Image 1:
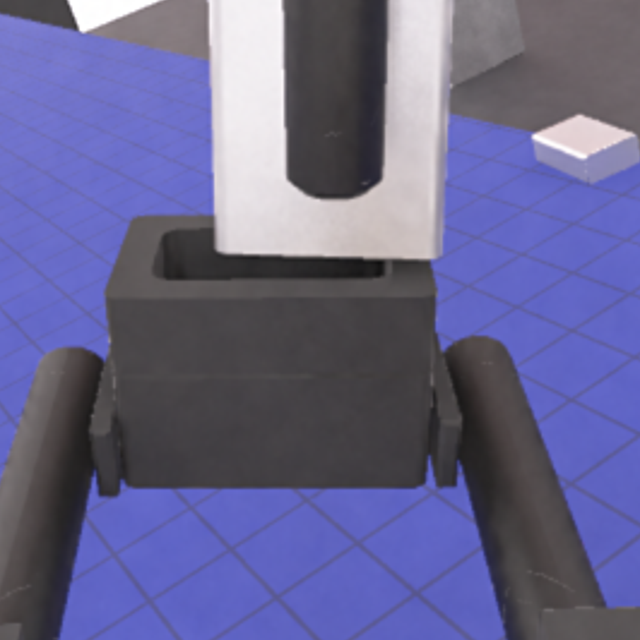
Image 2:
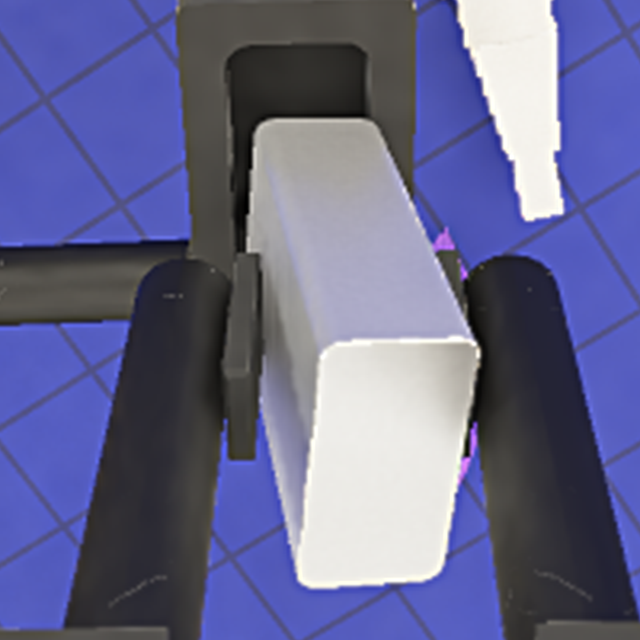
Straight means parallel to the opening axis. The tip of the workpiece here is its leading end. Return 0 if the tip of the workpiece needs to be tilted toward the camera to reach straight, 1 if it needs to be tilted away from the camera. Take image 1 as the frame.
1

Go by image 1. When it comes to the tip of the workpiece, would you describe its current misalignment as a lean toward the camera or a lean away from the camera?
Toward

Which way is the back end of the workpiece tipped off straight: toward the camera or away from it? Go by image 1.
The back end is tipped away from the camera.

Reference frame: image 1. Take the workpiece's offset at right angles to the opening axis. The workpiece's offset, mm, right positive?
6.3 mm

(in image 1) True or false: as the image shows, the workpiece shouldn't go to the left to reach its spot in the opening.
False

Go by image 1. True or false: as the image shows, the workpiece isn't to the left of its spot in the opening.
True
